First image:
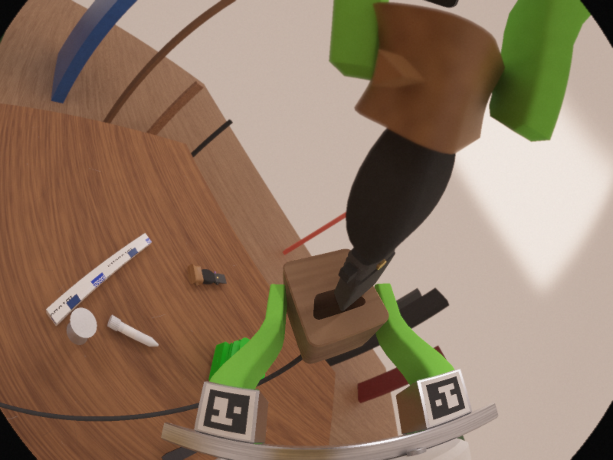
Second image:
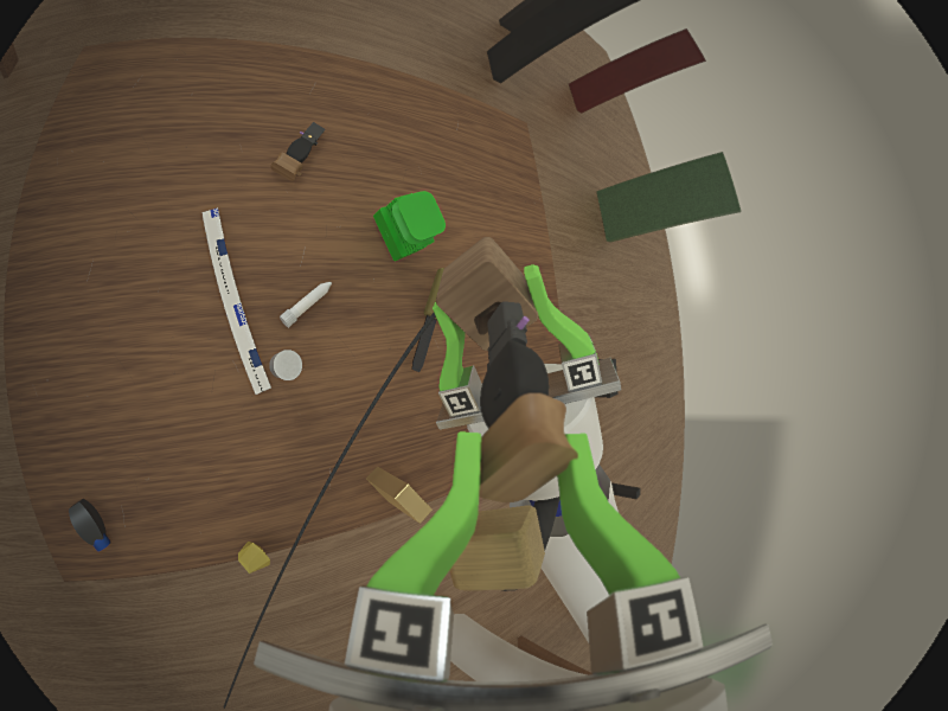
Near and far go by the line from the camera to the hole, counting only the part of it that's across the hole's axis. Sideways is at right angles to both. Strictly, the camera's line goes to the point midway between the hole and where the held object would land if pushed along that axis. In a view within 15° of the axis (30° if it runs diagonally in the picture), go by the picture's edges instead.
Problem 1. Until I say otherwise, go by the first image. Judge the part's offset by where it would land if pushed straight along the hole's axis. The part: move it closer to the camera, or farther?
Closer
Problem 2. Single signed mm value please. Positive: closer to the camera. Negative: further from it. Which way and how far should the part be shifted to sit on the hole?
3.9
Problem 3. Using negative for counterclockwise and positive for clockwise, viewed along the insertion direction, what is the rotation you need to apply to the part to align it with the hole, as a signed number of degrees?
+20.2°
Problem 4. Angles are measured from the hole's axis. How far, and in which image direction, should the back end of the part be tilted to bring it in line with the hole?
2.8° to the left
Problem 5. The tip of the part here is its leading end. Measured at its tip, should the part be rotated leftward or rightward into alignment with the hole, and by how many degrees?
Rightward, 2.8°
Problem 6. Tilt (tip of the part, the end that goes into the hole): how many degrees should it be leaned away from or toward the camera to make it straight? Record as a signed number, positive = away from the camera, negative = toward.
-2.2°
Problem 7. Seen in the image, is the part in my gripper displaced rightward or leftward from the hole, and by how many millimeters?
Rightward, 3.5 mm
